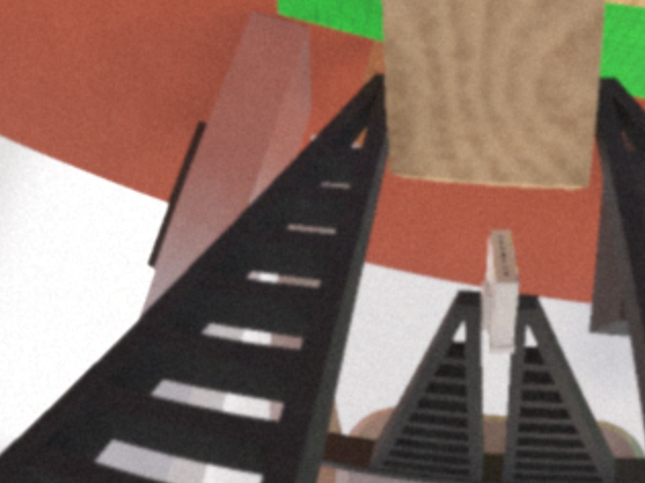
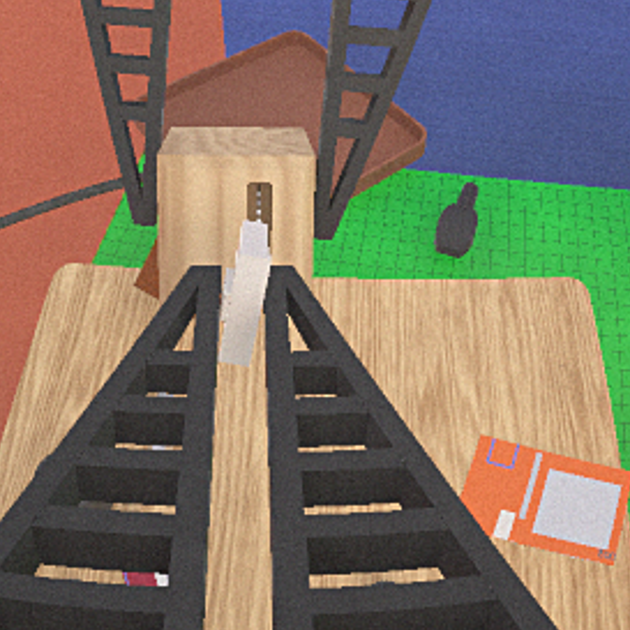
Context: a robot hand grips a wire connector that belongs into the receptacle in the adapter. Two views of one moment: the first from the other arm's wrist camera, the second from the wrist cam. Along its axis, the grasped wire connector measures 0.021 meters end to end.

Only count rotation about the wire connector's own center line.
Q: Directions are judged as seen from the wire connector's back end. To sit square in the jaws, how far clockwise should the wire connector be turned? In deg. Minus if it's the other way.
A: -10

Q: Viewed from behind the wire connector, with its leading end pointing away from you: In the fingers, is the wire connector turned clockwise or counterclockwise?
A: clockwise

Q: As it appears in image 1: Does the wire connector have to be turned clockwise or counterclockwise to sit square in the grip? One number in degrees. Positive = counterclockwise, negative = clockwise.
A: -10

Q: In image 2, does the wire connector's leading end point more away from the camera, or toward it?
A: away
